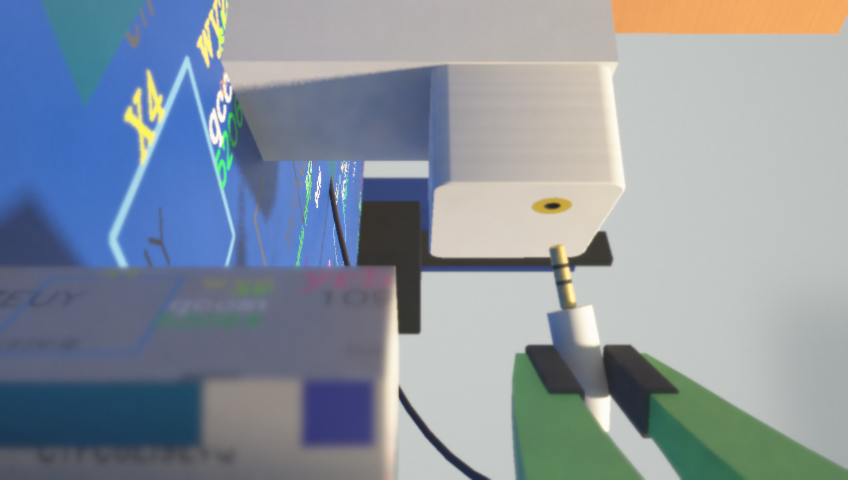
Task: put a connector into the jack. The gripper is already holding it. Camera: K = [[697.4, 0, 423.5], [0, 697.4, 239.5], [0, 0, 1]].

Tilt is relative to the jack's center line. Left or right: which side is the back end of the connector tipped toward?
Right
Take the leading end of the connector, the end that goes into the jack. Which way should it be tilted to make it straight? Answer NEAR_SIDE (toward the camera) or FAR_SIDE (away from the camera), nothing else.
FAR_SIDE
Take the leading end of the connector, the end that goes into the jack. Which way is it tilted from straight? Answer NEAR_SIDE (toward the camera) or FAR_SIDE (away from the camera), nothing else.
NEAR_SIDE
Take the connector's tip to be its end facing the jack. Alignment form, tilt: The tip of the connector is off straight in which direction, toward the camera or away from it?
The tip is off straight by 17° toward the camera.
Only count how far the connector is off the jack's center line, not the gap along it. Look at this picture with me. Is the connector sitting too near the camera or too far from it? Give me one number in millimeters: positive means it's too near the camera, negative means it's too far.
+1.2 mm
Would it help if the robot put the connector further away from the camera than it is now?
Yes
